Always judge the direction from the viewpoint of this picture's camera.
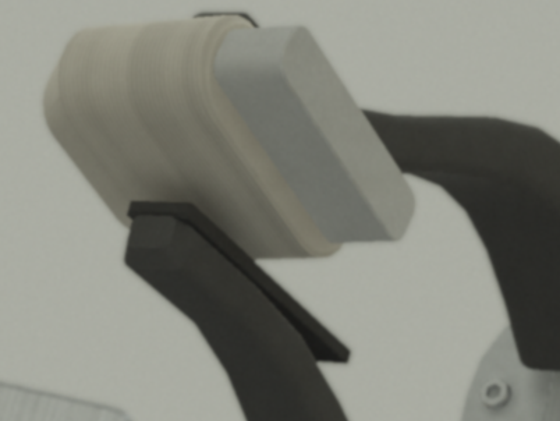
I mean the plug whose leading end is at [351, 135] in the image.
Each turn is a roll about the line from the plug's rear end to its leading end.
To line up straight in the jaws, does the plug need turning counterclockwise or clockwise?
counterclockwise
